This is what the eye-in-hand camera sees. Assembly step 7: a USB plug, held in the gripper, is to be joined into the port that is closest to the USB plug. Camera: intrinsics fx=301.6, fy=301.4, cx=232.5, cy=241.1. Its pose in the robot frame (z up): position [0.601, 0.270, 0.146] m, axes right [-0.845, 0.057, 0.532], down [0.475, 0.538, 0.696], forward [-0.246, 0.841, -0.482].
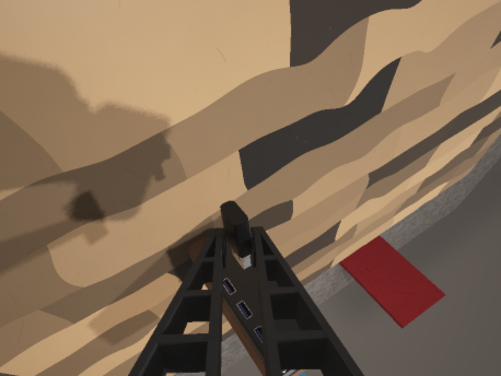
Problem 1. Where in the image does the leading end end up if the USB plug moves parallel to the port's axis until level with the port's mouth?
[244, 305]

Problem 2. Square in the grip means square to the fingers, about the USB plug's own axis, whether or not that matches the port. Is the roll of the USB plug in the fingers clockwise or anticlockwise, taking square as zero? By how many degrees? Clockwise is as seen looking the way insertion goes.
anticlockwise, 29 degrees

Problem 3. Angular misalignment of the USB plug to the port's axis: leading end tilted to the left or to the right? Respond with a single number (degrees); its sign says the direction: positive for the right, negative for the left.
3

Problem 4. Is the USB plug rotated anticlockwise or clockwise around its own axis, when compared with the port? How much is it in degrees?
clockwise, 2 degrees

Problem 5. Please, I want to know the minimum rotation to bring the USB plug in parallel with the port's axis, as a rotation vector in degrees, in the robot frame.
[-7, 0, 0]

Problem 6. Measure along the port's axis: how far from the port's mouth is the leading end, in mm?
67.8 mm

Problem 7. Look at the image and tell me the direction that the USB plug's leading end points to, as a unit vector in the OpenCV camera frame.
[0.12, 0.62, 0.78]

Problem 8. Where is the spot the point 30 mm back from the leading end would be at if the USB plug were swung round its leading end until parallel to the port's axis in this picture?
[239, 226]

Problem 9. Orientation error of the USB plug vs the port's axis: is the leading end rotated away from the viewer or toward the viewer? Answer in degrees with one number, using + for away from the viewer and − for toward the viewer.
-6

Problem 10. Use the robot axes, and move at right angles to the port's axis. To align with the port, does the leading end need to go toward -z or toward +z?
+z

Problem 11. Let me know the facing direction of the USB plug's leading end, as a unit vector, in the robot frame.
[0.00, 0.99, 0.11]

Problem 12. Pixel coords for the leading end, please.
[241, 259]

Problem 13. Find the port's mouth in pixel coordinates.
[244, 309]

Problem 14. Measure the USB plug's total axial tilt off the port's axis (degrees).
7 degrees
